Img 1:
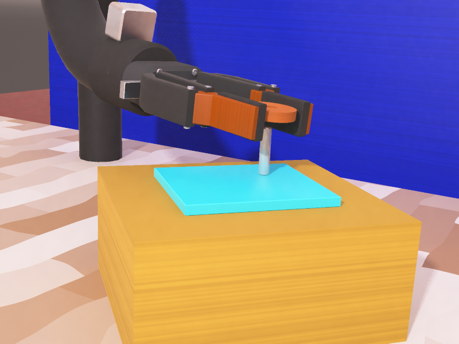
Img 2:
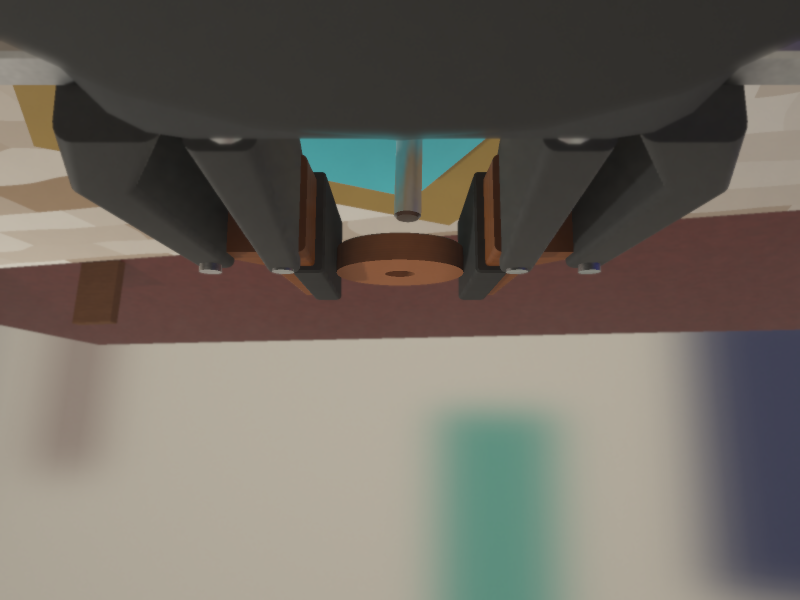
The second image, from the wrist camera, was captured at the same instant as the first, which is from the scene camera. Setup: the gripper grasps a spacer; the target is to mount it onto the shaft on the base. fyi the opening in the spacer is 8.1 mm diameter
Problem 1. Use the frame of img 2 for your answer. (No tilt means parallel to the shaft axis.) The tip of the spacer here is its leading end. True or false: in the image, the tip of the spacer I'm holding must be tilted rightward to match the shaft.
True
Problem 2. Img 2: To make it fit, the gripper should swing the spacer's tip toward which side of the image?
Right
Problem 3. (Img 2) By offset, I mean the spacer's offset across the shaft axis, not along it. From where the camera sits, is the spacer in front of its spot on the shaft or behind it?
behind
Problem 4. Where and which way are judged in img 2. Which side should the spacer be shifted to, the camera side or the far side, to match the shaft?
The camera side, 4.0 mm.
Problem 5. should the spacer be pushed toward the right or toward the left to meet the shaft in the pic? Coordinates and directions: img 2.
toward the right
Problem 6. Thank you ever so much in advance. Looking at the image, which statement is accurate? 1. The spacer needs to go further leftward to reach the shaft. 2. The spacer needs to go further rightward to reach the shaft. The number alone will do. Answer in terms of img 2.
2
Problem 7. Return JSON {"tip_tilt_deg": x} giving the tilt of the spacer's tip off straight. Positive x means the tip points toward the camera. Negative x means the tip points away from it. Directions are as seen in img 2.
{"tip_tilt_deg": 4}
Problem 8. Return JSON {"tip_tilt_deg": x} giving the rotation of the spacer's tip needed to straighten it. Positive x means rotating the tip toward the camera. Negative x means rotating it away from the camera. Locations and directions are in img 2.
{"tip_tilt_deg": -4}
